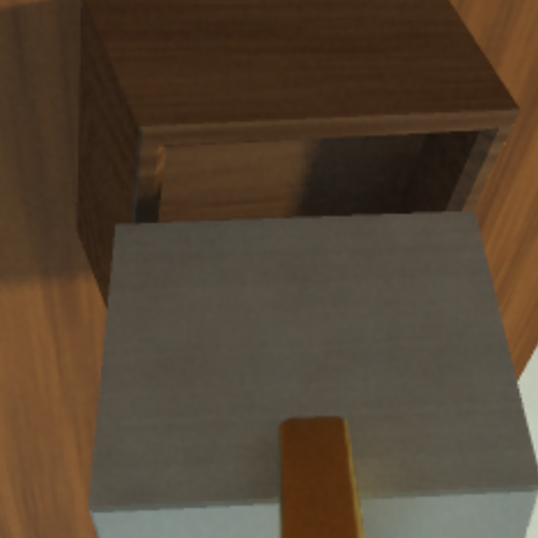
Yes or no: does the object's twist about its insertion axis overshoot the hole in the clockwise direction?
No
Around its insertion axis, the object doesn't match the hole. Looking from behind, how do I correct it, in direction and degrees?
Clockwise by 12.5°
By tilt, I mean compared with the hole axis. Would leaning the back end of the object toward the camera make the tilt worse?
Yes
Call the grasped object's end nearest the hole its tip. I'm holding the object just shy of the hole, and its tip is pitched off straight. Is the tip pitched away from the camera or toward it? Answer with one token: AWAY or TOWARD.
AWAY
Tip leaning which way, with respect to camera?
Away from the camera.
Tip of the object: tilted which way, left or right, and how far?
13.6° to the right
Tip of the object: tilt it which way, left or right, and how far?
13.6° to the left
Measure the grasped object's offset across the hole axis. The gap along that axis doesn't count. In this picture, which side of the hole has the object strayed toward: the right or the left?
It has strayed toward the left.
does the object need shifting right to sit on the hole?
yes
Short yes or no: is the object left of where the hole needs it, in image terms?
Yes
